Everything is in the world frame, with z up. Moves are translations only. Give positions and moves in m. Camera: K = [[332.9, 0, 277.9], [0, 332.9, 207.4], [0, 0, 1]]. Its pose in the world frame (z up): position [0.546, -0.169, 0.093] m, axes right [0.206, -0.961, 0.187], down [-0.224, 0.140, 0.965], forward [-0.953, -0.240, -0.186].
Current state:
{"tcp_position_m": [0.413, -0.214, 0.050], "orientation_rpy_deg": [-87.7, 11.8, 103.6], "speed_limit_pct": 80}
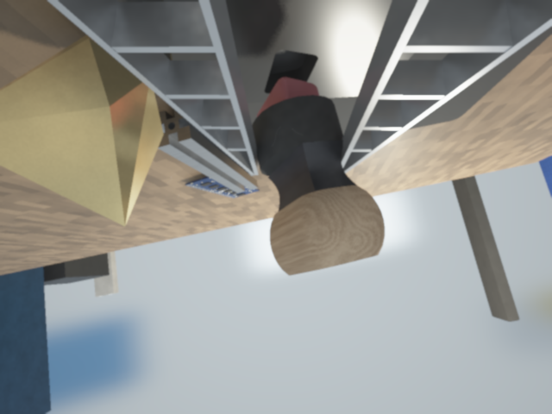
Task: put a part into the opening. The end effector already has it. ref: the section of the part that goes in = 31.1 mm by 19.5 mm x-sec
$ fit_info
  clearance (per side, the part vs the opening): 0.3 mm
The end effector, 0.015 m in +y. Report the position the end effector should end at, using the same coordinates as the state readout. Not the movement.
[0.413, -0.199, 0.050]
